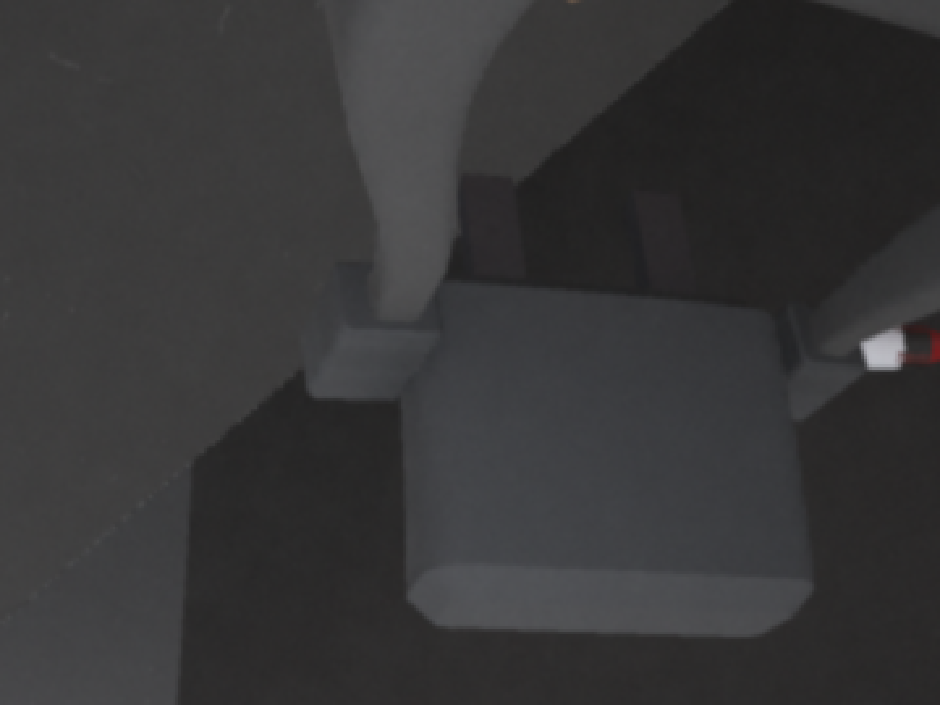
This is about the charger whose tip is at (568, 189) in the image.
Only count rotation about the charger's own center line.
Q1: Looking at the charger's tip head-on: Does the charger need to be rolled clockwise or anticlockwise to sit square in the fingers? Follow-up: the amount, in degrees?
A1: Anticlockwise, 8 deg
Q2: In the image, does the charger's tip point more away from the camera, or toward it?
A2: Away
